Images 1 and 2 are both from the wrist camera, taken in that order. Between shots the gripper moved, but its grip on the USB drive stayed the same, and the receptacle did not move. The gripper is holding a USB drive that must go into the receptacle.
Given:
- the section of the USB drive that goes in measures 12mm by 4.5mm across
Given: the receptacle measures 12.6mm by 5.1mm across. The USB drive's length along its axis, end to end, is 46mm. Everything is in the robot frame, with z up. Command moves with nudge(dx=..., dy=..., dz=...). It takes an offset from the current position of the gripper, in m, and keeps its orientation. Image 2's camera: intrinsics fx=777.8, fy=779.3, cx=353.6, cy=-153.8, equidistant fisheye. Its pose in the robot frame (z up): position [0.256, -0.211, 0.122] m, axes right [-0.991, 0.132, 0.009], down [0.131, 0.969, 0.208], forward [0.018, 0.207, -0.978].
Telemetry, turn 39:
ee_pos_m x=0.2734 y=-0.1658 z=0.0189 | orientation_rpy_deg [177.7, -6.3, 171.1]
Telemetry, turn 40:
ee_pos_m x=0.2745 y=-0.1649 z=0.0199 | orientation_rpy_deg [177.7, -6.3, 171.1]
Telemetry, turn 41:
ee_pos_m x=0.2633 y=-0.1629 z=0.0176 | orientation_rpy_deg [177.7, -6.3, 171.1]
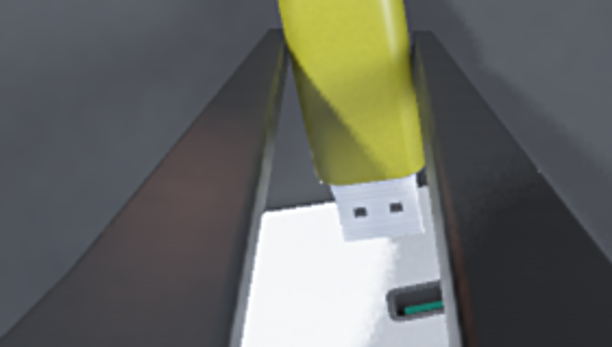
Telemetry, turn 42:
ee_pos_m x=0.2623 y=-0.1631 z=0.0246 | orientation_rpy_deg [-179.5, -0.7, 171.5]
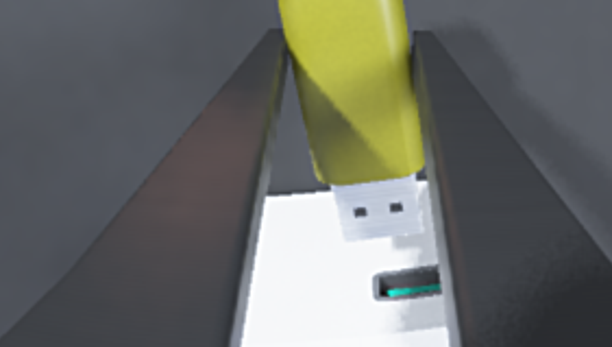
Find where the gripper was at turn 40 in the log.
x=0.2745 y=-0.1649 z=0.0199
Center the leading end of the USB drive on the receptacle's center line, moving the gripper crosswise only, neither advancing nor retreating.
nudge(dx=-0.0042, dy=0.0000, dz=0.0006)
